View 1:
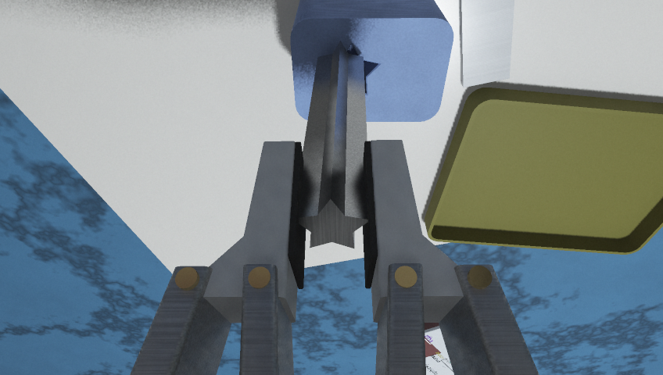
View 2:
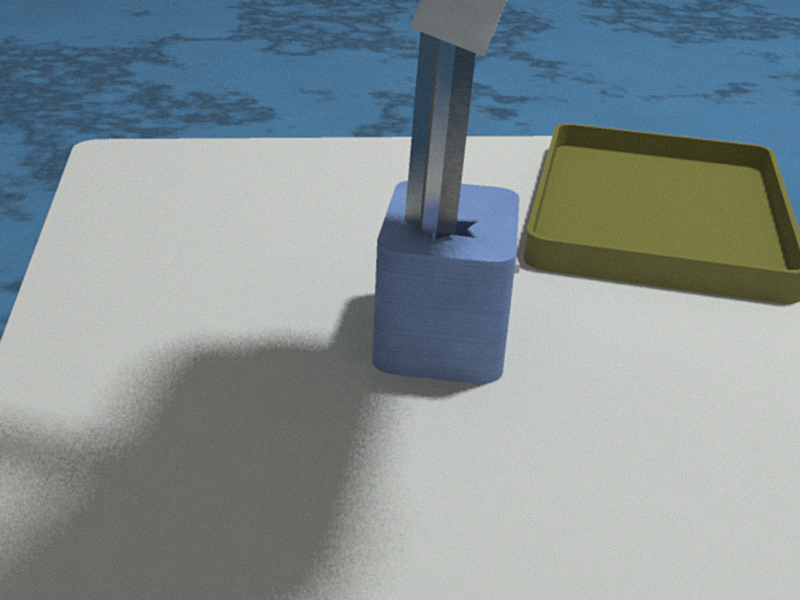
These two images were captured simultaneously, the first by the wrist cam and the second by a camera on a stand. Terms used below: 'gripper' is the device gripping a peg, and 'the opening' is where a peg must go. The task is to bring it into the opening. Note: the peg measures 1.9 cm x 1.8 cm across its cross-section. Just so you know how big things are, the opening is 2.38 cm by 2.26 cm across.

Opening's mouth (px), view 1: (350, 72)
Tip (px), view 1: (340, 63)
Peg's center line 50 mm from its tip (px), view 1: (336, 131)
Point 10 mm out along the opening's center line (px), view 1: (351, 83)
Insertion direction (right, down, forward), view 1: [0.02, -0.66, 0.75]
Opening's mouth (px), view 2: (447, 226)
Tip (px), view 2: (432, 224)
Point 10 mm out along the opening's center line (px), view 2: (449, 199)
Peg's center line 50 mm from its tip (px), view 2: (447, 84)
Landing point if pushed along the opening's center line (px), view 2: (432, 230)
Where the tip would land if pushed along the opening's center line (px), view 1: (340, 61)

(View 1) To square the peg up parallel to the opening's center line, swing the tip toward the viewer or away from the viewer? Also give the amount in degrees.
Away, 2°

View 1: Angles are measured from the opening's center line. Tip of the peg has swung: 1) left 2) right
2

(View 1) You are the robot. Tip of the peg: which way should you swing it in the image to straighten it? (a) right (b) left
b

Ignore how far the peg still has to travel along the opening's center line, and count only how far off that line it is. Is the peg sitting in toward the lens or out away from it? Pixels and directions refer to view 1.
in

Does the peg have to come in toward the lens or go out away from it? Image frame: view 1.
out

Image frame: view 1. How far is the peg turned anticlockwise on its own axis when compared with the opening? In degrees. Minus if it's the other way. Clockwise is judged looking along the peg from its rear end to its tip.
1

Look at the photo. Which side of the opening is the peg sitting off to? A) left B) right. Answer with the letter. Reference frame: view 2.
A
